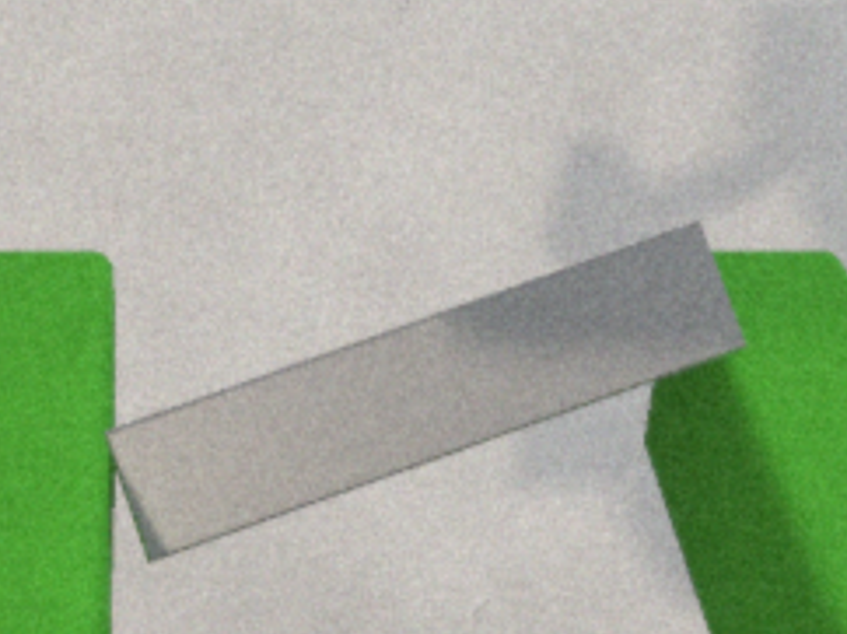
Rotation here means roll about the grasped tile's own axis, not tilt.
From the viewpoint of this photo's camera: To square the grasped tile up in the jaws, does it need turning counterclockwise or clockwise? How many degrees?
19.3 degrees clockwise

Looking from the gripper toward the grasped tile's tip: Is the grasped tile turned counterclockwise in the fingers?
yes

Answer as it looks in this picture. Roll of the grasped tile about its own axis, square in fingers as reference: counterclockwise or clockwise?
counterclockwise
